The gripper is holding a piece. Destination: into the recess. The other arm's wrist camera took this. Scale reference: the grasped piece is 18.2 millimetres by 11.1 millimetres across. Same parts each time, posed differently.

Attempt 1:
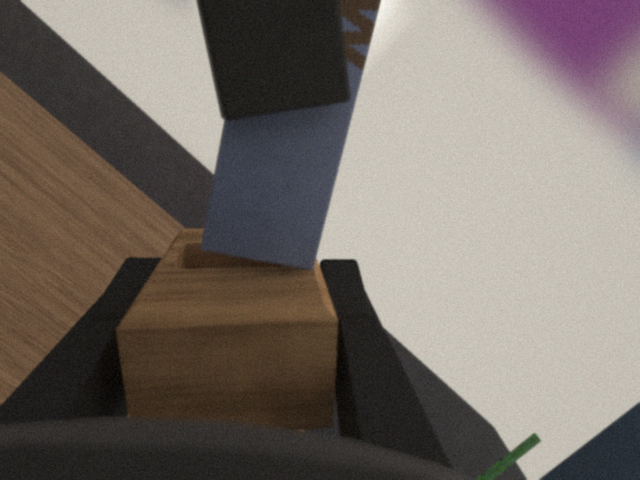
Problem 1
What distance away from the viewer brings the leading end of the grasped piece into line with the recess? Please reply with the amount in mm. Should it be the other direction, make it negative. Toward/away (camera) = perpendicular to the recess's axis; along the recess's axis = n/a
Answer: 5.6

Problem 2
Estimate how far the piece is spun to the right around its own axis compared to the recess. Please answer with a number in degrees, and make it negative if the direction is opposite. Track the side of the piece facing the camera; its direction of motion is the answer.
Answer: 2
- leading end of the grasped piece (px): [257, 251]
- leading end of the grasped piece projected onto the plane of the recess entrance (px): [257, 264]
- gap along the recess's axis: 2.4 mm

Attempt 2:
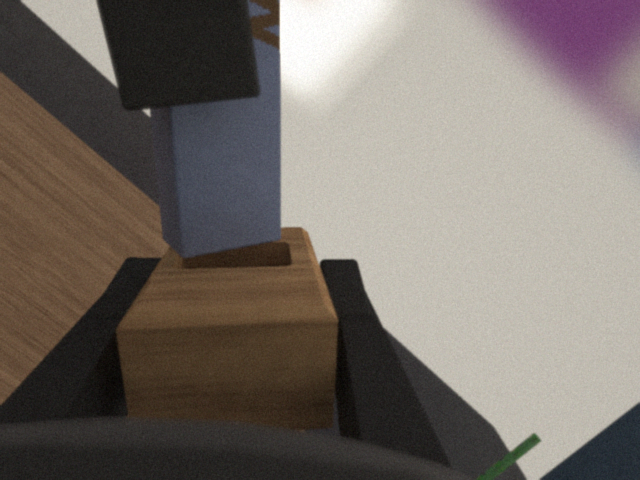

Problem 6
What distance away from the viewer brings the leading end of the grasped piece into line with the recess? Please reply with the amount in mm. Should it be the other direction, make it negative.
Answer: 0.3

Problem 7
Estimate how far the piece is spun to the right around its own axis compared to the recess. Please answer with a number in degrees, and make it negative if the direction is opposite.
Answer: 28
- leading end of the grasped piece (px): [222, 240]
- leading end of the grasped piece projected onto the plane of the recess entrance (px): [223, 255]
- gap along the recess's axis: 2.8 mm

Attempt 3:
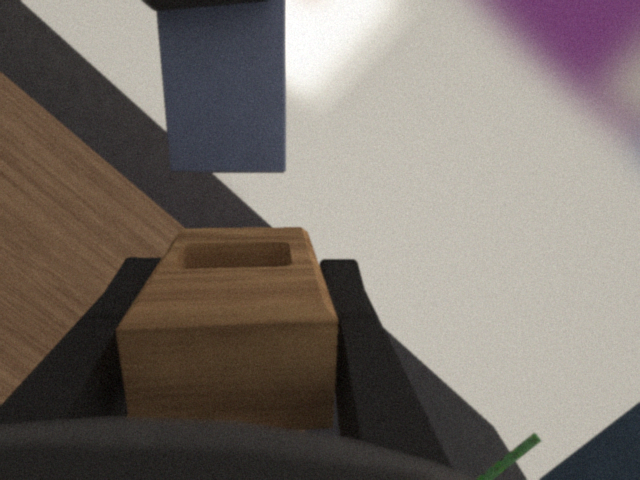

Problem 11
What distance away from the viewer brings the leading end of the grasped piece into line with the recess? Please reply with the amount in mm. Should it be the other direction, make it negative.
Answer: 0.0

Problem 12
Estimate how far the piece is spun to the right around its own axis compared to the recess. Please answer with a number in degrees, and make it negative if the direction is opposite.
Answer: 0
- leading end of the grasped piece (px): [231, 167]
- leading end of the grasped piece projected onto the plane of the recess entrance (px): [235, 254]
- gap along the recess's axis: 15.8 mm

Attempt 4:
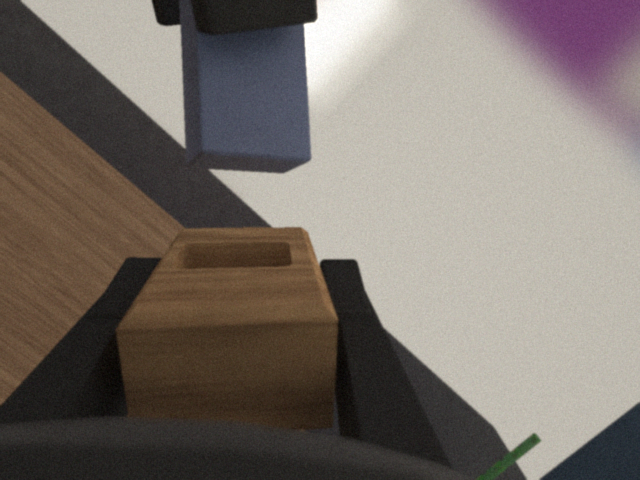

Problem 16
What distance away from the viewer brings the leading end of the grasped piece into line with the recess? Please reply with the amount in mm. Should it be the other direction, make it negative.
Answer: 2.8

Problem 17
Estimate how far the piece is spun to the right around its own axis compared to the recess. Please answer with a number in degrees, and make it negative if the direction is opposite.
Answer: 23
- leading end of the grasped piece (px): [248, 164]
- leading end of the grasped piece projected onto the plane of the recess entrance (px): [251, 258]
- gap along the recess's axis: 16.7 mm

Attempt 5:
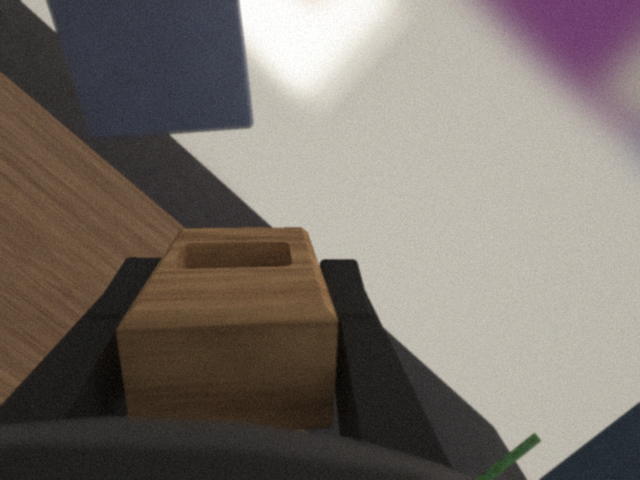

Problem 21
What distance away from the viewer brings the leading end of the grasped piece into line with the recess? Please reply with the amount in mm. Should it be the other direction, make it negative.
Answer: 16.3

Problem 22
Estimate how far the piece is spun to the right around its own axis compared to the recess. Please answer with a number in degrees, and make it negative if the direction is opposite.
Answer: 2
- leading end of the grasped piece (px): [179, 121]
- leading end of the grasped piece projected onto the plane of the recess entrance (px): [193, 296]
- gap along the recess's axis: 24.2 mm

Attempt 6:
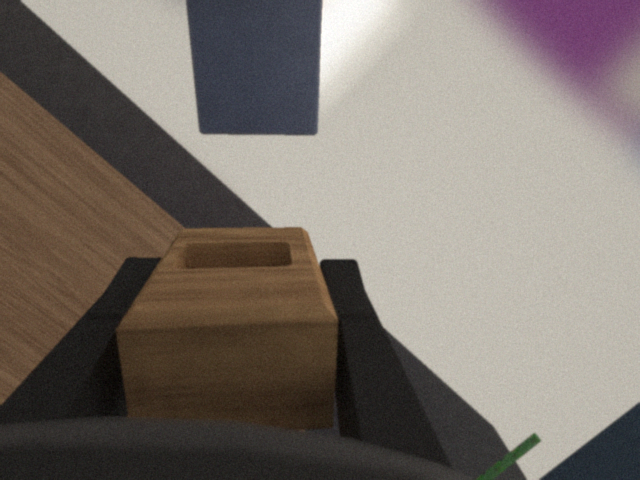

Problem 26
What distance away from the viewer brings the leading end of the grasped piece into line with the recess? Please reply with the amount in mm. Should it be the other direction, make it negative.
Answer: 1.2

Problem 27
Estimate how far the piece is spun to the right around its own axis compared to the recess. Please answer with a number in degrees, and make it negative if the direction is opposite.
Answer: 0
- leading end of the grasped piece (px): [259, 126]
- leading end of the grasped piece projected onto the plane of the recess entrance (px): [262, 255]
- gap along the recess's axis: 22.8 mm

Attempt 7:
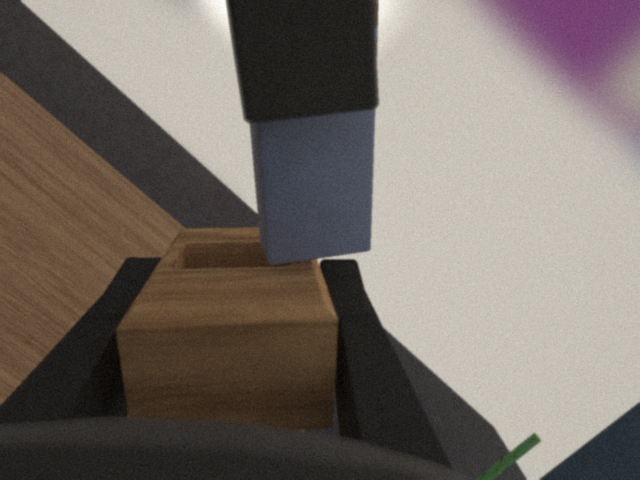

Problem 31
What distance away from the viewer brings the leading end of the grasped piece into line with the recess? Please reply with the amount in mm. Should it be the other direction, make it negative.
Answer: 1.7

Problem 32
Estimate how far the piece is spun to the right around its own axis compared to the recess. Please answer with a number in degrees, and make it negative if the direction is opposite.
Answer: 8
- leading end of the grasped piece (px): [313, 246]
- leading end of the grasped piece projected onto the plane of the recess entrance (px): [313, 256]
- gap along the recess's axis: 2.0 mm

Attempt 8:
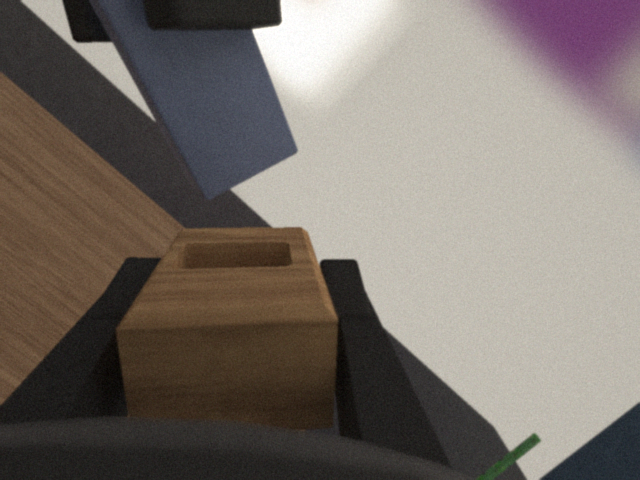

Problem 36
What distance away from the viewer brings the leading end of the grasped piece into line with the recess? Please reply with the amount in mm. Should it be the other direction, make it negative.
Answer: -2.7

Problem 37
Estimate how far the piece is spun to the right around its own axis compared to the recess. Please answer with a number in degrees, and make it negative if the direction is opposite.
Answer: 21
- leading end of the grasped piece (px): [244, 170]
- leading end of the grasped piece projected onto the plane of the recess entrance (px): [246, 248]
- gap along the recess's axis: 14.9 mm
